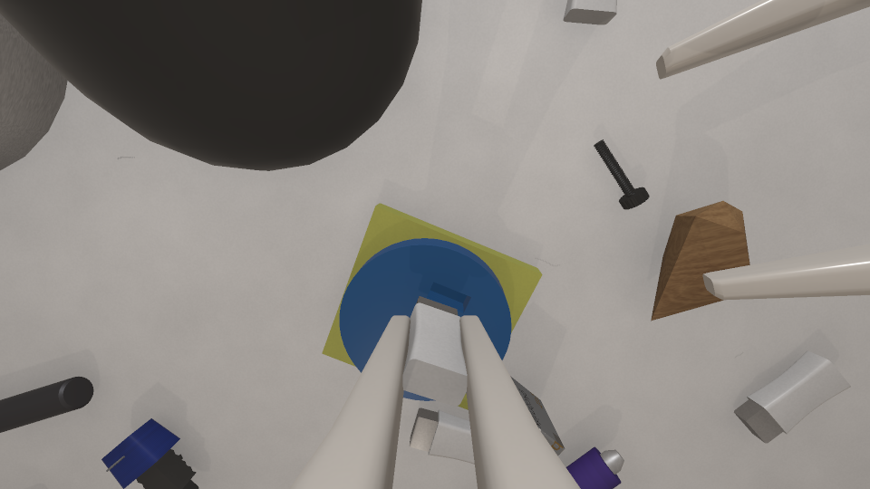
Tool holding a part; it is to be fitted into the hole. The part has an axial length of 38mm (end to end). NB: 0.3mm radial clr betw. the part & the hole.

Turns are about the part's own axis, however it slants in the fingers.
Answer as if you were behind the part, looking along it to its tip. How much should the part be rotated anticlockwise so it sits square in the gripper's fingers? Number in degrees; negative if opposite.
21
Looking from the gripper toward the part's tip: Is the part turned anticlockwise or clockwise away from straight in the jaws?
Clockwise
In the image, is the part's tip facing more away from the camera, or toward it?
Away
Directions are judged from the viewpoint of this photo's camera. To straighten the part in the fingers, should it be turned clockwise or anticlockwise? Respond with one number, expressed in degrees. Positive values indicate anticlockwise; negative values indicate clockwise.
21
